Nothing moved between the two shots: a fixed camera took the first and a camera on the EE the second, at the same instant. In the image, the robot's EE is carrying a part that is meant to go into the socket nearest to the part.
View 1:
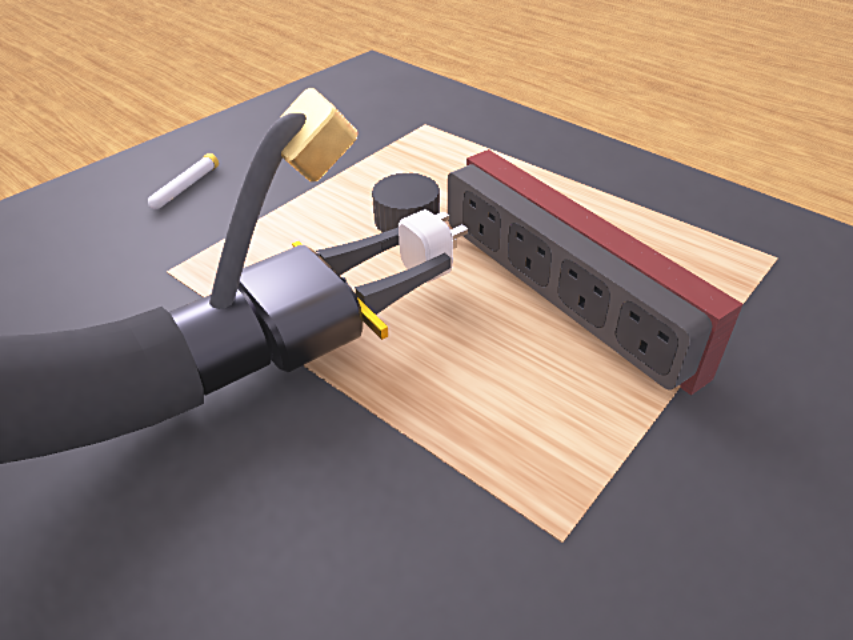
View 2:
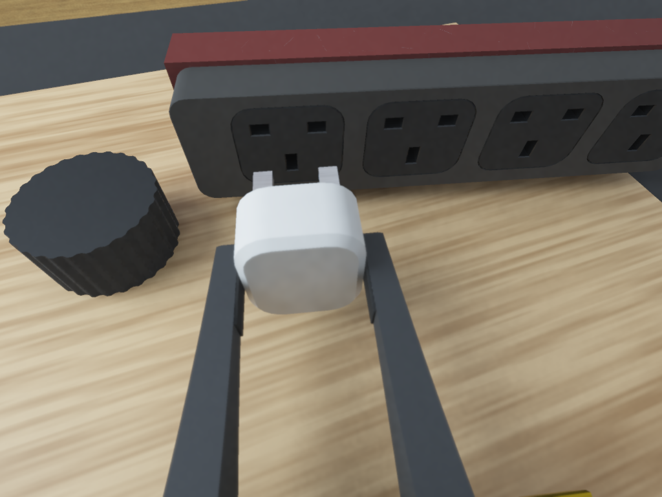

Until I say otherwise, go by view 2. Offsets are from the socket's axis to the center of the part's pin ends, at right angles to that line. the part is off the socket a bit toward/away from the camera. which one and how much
toward, 1 mm
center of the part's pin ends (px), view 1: [456, 233]
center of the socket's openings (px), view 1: [481, 221]
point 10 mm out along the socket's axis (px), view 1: [470, 225]
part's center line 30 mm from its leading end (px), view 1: [422, 248]
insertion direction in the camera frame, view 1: [0.81, -0.41, 0.42]
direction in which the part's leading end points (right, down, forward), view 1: [0.81, -0.41, 0.42]
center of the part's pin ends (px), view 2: [297, 191]
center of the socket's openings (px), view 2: [290, 148]
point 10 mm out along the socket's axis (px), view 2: [291, 165]
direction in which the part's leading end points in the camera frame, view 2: [-0.10, -0.82, 0.57]
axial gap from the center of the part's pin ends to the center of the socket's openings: 25 mm
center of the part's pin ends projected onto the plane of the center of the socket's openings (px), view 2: [294, 145]
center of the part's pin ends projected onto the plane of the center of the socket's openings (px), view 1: [483, 221]
